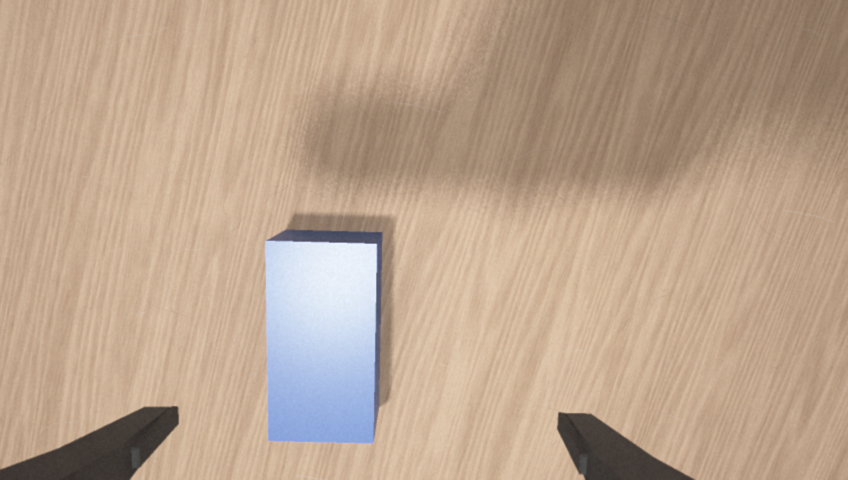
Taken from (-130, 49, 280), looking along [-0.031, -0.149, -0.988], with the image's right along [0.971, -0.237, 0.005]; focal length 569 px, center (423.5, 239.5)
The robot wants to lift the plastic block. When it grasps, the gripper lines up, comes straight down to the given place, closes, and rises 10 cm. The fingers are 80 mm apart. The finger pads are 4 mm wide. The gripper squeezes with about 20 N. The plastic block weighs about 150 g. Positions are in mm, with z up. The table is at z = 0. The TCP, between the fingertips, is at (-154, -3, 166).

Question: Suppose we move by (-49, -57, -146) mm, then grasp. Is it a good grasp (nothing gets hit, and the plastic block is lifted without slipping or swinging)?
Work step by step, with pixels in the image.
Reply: Open fingertips: (243, 407) and (409, 410)
Their height above the table: 21 mm
Way in: clear.
The fingers overlap it by 16 mm from their tips.
Width at the pads: 47 mm
Once gripped, the pads press on it head-on.
Weight: about 150 g
Center of mass: (327, 332), 38 mm horizontally from the middle of where it's gripped
The pads can hold that.
Answer: Yes.

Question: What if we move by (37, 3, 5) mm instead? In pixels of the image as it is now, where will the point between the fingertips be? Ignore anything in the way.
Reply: (543, 375)

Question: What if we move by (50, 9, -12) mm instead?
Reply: (578, 308)

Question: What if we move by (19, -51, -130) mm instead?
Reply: (464, 379)

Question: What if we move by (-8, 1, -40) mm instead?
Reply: (352, 357)

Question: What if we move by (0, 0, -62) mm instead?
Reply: (386, 327)

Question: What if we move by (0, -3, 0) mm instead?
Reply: (374, 429)

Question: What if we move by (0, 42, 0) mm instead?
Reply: (316, 226)
